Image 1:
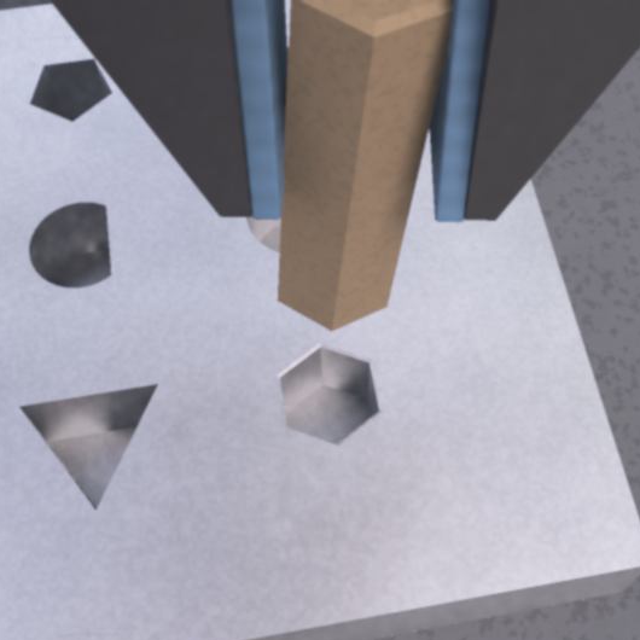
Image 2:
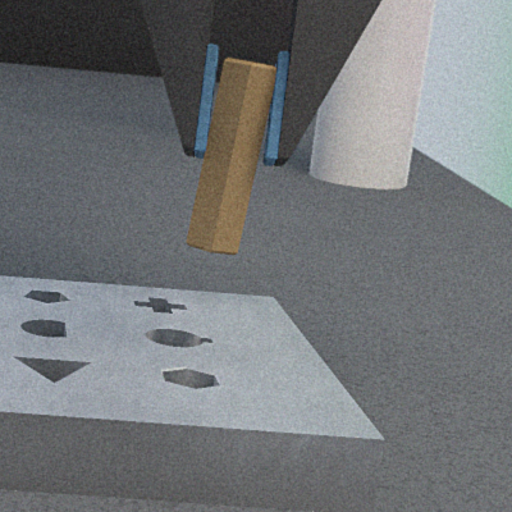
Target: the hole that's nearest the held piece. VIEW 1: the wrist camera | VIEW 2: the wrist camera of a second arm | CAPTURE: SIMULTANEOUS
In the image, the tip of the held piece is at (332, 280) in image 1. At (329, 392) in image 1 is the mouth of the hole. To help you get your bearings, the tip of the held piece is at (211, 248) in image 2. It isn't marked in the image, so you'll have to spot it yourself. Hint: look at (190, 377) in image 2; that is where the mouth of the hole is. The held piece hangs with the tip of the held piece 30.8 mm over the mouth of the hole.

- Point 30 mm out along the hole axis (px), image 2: (206, 251)

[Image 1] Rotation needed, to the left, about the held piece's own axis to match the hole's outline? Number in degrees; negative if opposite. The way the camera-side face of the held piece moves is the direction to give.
-11

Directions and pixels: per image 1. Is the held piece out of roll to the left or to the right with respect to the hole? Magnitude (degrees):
11 deg left
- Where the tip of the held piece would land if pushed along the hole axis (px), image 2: (195, 377)
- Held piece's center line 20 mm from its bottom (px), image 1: (348, 161)

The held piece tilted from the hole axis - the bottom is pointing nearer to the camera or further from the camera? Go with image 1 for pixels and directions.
Nearer

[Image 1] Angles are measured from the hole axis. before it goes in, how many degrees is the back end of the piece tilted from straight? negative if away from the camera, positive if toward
-3°

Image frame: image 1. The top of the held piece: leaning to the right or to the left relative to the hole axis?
Right

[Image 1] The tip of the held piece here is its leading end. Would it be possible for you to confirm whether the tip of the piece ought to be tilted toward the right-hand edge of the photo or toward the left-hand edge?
It ought to be tilted toward the right-hand edge.
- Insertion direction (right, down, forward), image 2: [-0.08, 0.97, 0.24]
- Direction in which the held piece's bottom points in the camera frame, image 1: [-0.09, 0.50, 0.86]
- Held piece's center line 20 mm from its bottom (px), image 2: (230, 161)
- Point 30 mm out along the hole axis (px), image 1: (323, 284)
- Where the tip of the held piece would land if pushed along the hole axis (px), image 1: (336, 392)

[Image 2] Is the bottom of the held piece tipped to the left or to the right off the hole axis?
Left

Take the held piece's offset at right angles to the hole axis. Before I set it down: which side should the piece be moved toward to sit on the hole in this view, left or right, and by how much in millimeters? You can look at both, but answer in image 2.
Left, 1.0 millimeters
